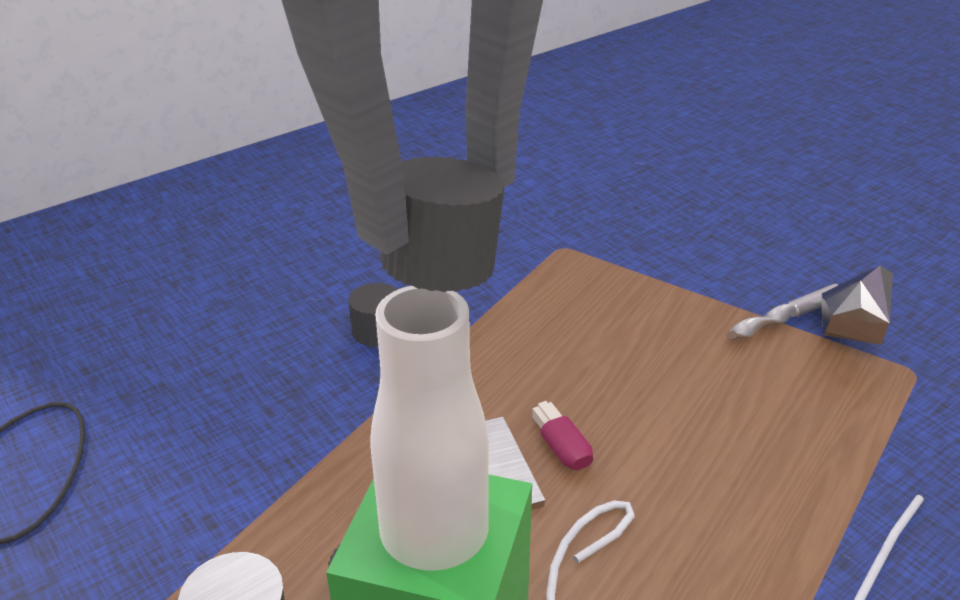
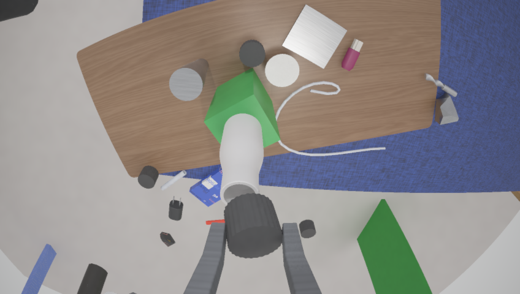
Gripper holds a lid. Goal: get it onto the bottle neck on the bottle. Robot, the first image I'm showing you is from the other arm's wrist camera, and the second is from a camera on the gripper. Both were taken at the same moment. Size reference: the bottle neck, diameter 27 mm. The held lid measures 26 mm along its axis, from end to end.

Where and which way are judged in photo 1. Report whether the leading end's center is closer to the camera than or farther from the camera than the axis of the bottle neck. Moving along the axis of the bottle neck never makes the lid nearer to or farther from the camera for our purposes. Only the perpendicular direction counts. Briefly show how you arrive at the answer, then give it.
Photo 1: leading end at (437, 263), bottle neck at (422, 310)
Photo 2: leading end at (248, 211), bottle neck at (239, 196)
Let g be the gap along the axis, d the offset away from photo 1's camera, and s the offset to the right in photo 1
s ≈ 5.0 mm
In photo 1 it looks 13.2 mm out along the axis: 0.8 g + 0.6 d - 0.01 s = 13.2
In photo 2 it looks 9.4 mm out along the axis: 0.69 g - 0.58 d + 0.43 s = 9.4
Solving: g = 13.7 mm, d = 3.8 mm
Answer: Farther
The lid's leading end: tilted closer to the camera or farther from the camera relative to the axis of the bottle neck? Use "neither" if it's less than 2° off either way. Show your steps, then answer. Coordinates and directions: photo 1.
If it were straight, the lid would be seen about 56° from end-on
It's seen about 62° from end-on
Its tail end leans 62 - 56 = 6° farther from the camera, so its leading end points closer to the camera
Answer: Closer
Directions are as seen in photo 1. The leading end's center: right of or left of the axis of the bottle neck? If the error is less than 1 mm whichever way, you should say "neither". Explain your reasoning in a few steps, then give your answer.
Leading end at (437, 263), bottle neck at (422, 310)
Gap along the axis ≈ 13.7 mm
Pushed straight on, it lands at (439, 301)
Its miss has a component of 17.1 px right
Scale that way ≈ 3.45 px/mm
Offset = 17.1 / 3.45 = 5.0 mm
Answer: Right
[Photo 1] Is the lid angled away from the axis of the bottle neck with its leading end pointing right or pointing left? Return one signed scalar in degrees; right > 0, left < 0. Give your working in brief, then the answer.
Leading end at (437, 263)
20 mm back along its center line: (443, 198)
If it were straight, that would be at (434, 202)
The difference has a component of 8.9 px right
At about 3.68 px/mm, that's 8.9 / 3.68 = 2.4 mm
Its tail end leans asin(2.4 / 20) = 7° that way, so its leading end points left
Answer: -7
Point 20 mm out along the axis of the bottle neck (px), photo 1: (419, 252)
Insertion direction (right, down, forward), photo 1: [0.00, 0.80, 0.60]
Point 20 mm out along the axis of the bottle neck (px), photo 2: (238, 218)
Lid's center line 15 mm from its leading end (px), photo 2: (252, 229)
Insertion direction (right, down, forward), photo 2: [-0.04, -0.53, 0.85]
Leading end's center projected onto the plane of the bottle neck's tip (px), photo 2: (248, 196)
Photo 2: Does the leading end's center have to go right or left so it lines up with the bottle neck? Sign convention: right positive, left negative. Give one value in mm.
-6.3
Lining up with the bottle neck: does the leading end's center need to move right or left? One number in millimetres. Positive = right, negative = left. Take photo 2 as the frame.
-6.3
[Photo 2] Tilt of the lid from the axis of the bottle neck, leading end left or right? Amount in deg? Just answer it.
9° left
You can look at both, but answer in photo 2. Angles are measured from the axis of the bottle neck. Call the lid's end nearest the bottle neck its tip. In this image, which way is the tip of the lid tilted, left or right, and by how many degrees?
Left, 9 degrees
